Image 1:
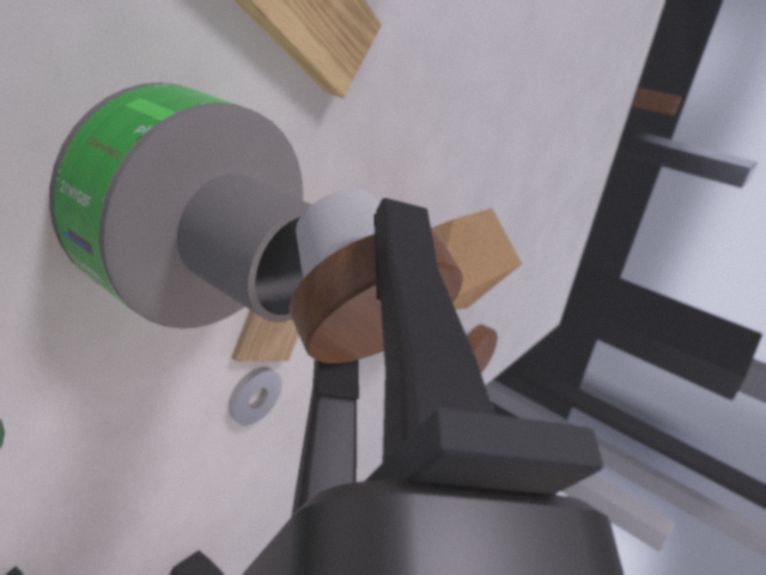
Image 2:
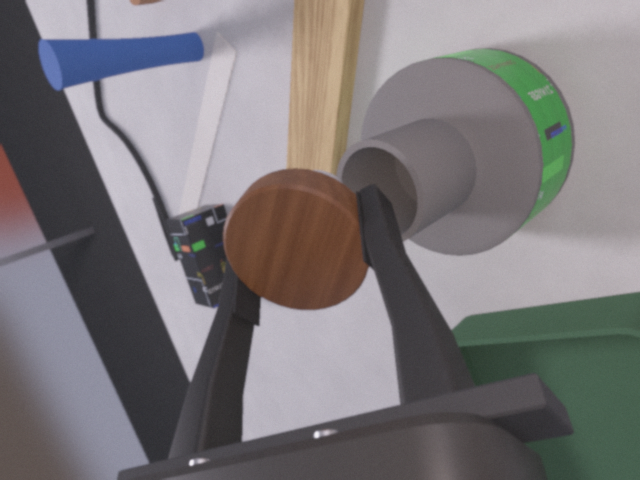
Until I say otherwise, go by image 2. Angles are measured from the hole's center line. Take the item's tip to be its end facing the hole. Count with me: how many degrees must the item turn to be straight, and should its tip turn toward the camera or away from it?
25.3 degrees, toward the camera.

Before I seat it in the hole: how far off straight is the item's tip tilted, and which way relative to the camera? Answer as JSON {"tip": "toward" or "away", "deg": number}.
{"tip": "away", "deg": 25.3}

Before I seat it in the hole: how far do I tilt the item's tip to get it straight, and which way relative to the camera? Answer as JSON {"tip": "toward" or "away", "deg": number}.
{"tip": "toward", "deg": 25.3}

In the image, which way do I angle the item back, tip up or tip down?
Tip down

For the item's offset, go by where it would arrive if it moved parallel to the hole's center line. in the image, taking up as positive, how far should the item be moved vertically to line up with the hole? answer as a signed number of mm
-6.6 mm

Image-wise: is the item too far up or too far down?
Too far up

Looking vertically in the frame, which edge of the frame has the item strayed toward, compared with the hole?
The top edge

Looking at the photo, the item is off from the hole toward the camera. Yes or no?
No

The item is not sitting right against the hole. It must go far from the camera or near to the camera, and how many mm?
Near to the camera, by 17.7 mm.
